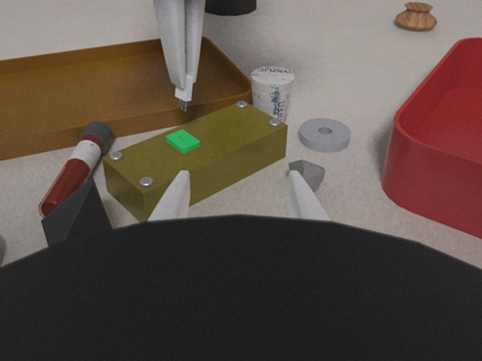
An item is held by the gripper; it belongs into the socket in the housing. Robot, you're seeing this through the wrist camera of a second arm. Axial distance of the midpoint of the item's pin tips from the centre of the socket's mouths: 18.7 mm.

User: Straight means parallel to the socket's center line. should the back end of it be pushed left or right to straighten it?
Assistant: left
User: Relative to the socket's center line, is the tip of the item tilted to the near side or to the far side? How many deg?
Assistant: Near side, 7°
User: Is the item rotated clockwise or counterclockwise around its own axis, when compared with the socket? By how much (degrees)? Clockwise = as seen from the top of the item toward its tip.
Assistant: Hard to tell from this view: somewhere between 21° clockwise and 18° counterclockwise. I'd look again from closer, or from another side.
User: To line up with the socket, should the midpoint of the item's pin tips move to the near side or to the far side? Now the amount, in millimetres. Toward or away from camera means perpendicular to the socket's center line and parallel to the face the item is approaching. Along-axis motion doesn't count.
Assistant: Far side, 1 mm
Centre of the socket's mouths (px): (182, 139)
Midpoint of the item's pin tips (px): (181, 109)
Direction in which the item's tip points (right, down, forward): [-0.13, 0.90, 0.41]
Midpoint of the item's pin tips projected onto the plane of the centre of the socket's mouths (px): (183, 139)
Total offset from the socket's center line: 1 mm
